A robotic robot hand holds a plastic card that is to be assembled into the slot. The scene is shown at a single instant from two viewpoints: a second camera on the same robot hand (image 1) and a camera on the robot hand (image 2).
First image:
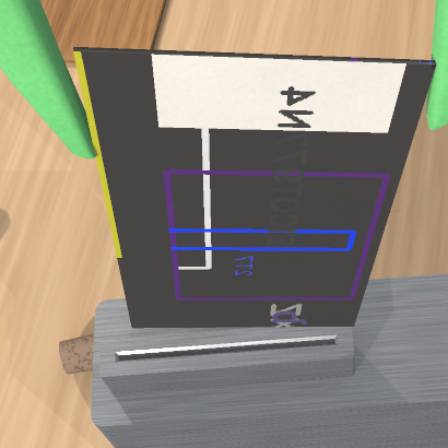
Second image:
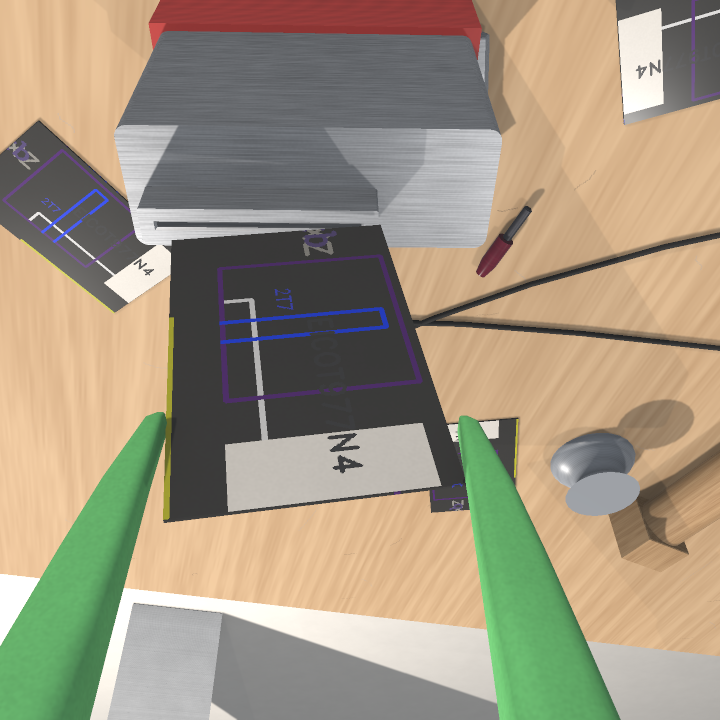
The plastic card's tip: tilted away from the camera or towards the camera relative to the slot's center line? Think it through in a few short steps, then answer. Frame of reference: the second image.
Tip at (277, 233)
50 mm back along its center line: (297, 364)
If it were straight, that would be at (262, 367)
The difference has a component of 5.8 px towards the camera
At about 3.39 px/mm, that's 5.8 / 3.39 = 1.7 mm
Its tail end leans asin(1.7 / 50) = 2° that way, so its tip points away from the camera
Answer: away

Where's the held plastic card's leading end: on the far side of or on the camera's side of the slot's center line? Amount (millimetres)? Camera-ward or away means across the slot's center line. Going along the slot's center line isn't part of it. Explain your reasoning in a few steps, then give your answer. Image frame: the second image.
The second image: tip at (277, 233), slot at (259, 226)
The first image: tip at (244, 326), slot at (226, 348)
Let g be the gap along the axis, d the offset away from the second image's camera, and s the offset to the right in the second image
s ≈ 5.1 mm
In the second image it looks 0.8 mm out along the axis: 0.56 g + 0.83 d - 0.02 s = 0.8
In the first image it looks 3.8 mm out along the axis: 0.45 g - 0.81 d - 0.38 s = 3.8
Solving: g = 6.6 mm, d = -3.4 mm
Answer: camera's side, 3.4 mm

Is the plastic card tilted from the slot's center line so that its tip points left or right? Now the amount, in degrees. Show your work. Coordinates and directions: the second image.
Tip at (277, 233)
50 mm back along its center line: (297, 364)
If it were straight, that would be at (262, 367)
The difference has a component of 34.5 px right
At about 4.76 px/mm, that's 34.5 / 4.76 = 7.2 mm
Its tail end leans asin(7.2 / 50) = 8° that way, so its tip points left
Answer: left, 8°
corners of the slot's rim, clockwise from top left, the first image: (121, 353), (331, 337), (331, 343), (121, 359)
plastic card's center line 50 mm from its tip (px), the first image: (251, 201)
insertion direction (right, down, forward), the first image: [0.03, 0.38, 0.92]
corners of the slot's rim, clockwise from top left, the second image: (159, 223), (358, 225), (358, 230), (160, 228)
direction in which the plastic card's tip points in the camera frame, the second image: [-0.16, -0.68, 0.72]
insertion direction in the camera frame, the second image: [-0.01, -0.69, 0.72]
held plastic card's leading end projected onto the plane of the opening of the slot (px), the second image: (279, 219)
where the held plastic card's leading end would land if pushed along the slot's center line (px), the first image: (248, 338)

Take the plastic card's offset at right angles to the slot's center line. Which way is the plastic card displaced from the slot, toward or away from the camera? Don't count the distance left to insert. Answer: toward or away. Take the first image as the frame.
away

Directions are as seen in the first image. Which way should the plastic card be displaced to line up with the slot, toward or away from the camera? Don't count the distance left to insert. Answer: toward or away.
toward

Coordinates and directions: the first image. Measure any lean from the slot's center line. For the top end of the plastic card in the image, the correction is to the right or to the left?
left
